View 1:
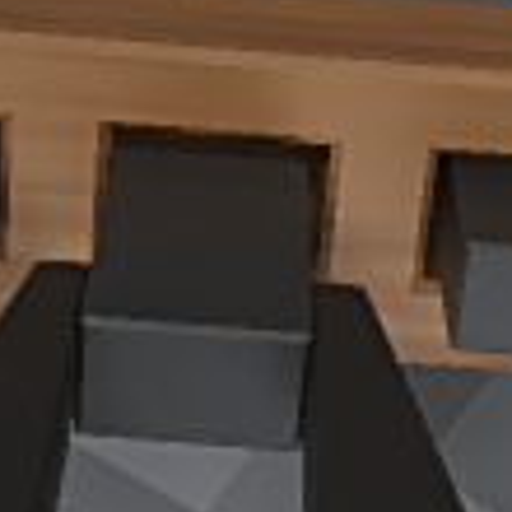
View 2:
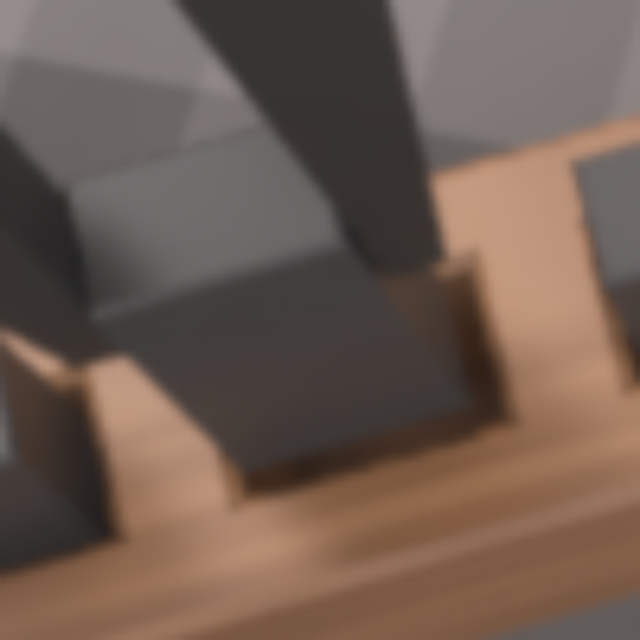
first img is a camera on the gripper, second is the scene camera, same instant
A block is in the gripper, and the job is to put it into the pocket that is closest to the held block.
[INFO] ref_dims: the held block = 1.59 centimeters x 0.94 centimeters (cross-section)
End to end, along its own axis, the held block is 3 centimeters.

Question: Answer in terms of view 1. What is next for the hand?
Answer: It's lined up and straight, so push it straight in.
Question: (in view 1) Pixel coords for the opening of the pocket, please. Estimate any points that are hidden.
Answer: (215, 205)
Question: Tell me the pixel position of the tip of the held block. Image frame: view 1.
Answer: (206, 204)
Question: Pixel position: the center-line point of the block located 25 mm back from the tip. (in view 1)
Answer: (194, 354)
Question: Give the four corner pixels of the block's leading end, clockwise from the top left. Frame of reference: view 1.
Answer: (119, 150), (301, 164), (292, 257), (113, 242)
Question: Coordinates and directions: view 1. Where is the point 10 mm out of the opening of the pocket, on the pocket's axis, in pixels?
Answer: (211, 259)
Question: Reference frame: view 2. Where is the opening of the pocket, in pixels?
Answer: (355, 378)
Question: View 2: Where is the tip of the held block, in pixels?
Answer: (344, 379)
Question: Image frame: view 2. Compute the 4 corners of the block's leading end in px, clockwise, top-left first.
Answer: (223, 354), (439, 291), (466, 404), (248, 468)
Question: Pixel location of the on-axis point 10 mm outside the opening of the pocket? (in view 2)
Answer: (311, 325)
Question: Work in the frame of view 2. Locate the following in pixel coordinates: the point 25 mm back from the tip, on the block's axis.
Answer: (227, 240)
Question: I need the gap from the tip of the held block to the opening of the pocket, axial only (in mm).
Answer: 0.2 mm
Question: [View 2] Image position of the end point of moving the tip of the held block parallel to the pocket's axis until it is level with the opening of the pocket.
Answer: (345, 380)
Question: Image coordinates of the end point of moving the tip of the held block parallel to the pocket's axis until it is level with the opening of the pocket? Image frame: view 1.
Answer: (206, 203)
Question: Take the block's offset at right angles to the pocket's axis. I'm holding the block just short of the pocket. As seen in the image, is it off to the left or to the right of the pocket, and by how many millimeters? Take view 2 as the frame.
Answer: To the left, 0.7 mm
